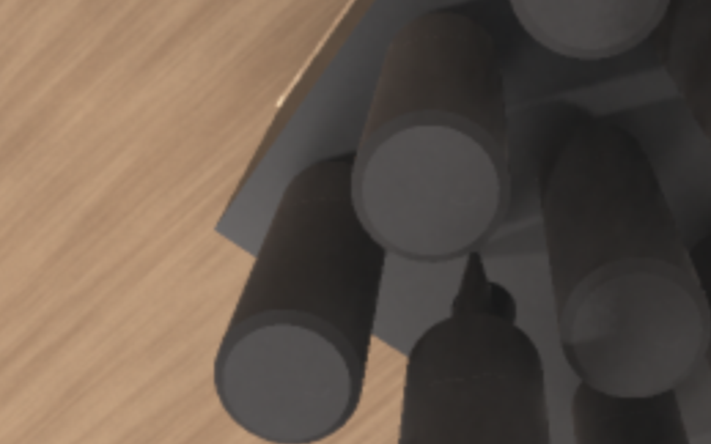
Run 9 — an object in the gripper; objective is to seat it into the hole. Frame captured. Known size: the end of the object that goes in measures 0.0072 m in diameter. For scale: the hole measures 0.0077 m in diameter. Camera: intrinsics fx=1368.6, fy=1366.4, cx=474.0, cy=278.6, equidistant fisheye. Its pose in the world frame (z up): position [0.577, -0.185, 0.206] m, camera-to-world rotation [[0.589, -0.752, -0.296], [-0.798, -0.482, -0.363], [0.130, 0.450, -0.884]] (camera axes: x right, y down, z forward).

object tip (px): [474, 257]
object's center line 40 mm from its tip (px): [474, 416]
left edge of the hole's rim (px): [451, 311]
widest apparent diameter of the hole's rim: 65 px
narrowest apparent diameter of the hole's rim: 60 px
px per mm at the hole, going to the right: 8.4
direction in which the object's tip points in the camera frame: [0.00, -0.37, 0.93]
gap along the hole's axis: 1.3 mm
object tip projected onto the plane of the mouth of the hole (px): [474, 253]
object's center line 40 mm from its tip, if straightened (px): [474, 416]
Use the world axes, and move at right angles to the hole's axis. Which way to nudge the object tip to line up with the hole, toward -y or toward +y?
-y
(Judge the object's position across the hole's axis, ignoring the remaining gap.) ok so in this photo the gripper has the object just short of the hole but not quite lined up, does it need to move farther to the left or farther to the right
farther to the right
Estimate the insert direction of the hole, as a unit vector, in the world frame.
[0.00, -0.16, -0.99]
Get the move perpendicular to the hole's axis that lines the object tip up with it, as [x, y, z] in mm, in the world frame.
[-5.2, -5.1, 0.8]
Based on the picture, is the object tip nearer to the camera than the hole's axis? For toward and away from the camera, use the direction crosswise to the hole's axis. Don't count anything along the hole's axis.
yes
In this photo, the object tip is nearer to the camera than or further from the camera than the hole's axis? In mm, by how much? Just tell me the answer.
nearer, 7.3 mm
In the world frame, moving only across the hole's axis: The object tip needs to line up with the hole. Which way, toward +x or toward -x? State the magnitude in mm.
-x, 5.2 mm
